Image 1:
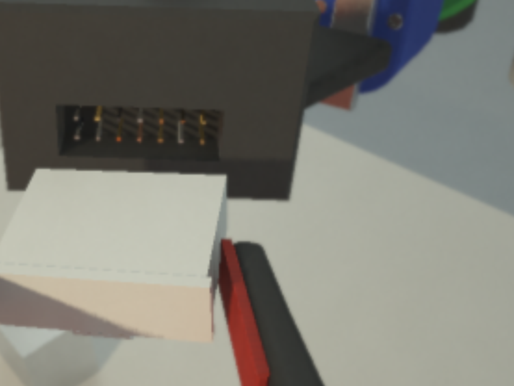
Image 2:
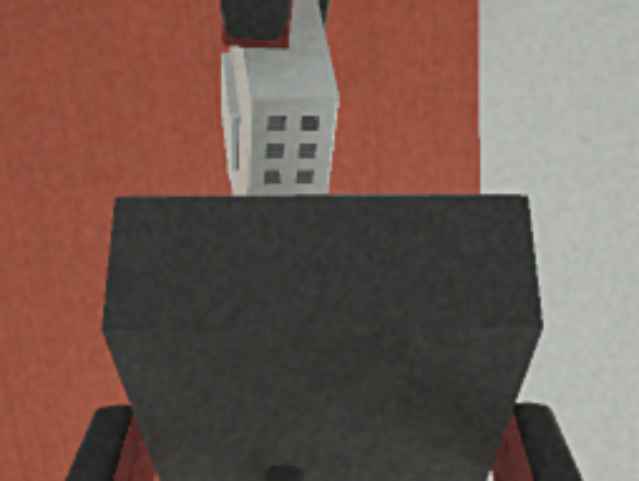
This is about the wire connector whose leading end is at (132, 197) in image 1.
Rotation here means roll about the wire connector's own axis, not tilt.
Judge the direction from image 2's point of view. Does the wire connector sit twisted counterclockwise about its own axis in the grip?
No
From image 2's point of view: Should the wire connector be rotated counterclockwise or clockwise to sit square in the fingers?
Counterclockwise
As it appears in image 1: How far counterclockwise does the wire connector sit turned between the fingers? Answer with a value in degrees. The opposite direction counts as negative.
7
